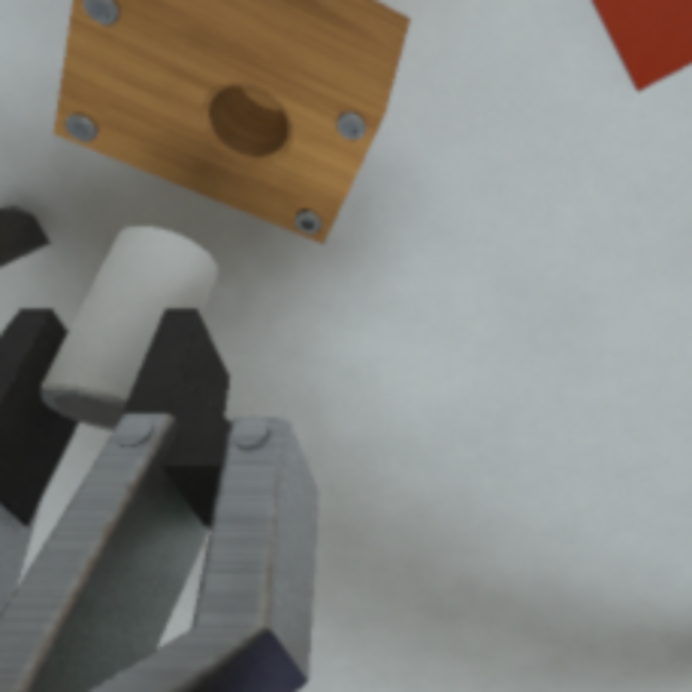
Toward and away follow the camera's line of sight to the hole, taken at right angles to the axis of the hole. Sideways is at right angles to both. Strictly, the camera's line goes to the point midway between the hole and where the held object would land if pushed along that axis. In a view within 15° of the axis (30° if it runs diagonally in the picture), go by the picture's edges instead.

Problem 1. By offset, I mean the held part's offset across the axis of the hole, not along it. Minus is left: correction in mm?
1.2 mm
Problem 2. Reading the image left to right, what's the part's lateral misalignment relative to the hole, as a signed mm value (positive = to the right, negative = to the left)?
-1.2 mm
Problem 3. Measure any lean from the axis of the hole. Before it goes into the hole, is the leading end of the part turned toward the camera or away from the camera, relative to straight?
toward
